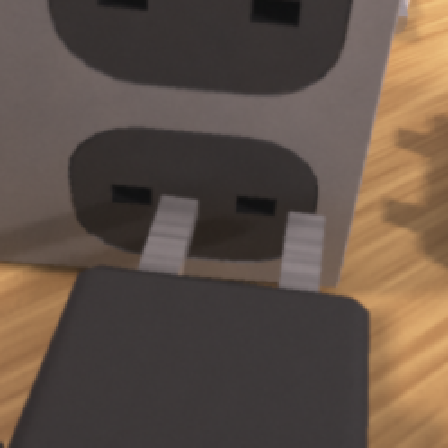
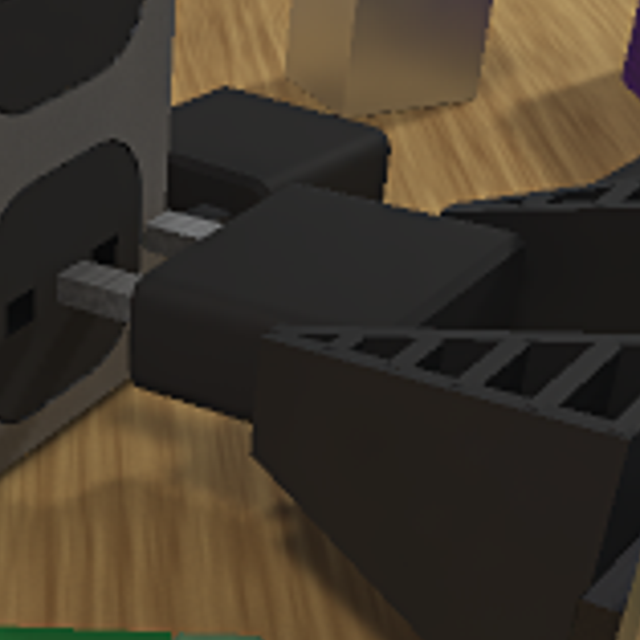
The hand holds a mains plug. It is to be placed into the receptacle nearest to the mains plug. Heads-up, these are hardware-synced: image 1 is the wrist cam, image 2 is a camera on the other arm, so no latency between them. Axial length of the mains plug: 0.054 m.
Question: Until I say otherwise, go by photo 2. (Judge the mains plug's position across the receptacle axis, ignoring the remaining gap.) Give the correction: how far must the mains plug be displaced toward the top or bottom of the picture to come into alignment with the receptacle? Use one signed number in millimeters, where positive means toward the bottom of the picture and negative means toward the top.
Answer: +5.6 mm

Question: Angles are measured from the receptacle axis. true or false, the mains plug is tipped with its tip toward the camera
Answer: false

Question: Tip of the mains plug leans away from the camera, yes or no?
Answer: Yes

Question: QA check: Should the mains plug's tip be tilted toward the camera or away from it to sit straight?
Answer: The tip should be tilted 2° toward the camera.

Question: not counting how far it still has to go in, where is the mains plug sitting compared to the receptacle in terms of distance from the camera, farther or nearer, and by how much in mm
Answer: farther, 7.3 mm

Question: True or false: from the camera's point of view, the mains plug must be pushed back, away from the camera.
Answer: False
